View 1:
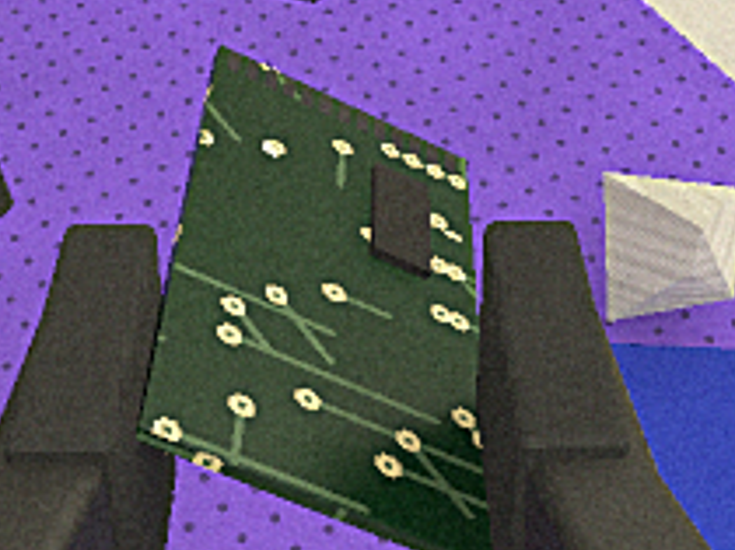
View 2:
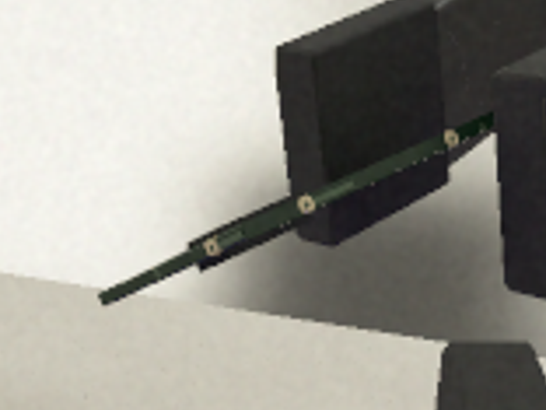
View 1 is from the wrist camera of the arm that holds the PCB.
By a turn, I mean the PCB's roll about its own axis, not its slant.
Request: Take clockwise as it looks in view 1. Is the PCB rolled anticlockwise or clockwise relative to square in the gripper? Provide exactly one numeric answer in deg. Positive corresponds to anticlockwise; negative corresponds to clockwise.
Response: -28
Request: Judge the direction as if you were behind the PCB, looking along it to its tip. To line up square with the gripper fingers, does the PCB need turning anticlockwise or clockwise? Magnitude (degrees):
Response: 28° anticlockwise
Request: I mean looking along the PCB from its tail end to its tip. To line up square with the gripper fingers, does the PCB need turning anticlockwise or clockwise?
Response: anticlockwise
